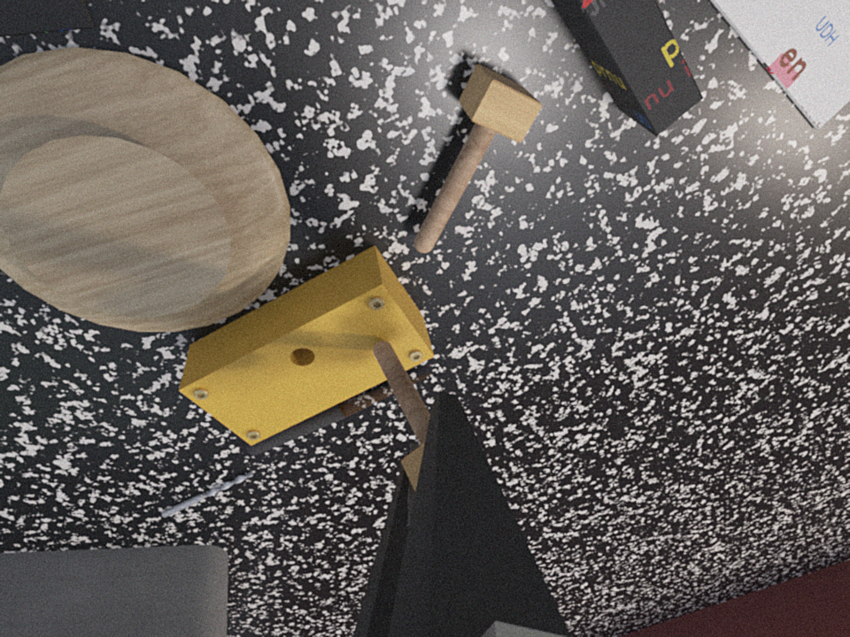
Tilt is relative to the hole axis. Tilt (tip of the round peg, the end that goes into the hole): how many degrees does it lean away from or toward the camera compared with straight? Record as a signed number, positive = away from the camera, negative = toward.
-3°
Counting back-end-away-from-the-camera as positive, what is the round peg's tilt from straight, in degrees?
3 degrees
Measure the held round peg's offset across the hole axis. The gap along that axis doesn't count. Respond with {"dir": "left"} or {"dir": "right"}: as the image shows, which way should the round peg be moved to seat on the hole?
{"dir": "left"}
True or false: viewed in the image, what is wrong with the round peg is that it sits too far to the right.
True
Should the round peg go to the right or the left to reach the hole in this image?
The left
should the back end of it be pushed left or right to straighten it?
left
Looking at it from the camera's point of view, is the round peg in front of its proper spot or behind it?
front
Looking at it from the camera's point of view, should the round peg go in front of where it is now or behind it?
behind
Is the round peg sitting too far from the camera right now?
No
